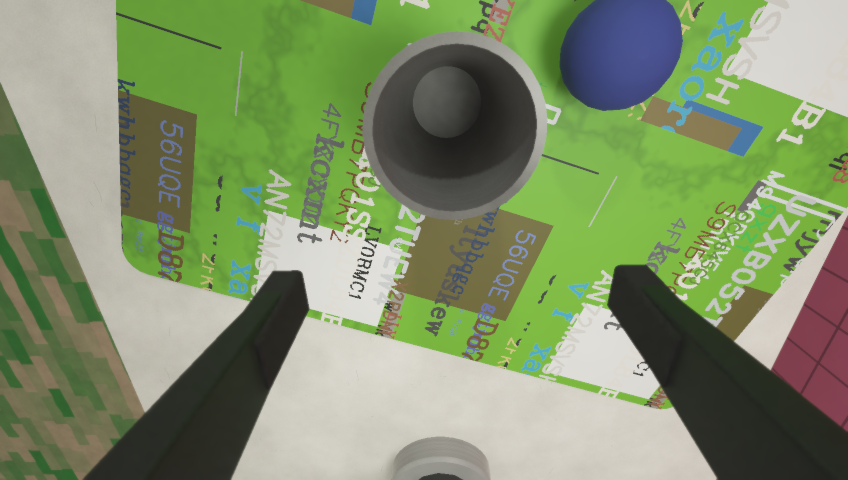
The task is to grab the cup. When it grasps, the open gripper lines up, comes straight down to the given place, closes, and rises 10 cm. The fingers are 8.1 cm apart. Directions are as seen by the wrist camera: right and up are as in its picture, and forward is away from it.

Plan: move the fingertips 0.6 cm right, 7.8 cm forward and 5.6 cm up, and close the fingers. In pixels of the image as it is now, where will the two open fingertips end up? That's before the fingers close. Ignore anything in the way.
[369, 149] and [543, 145]

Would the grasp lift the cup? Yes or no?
Yes
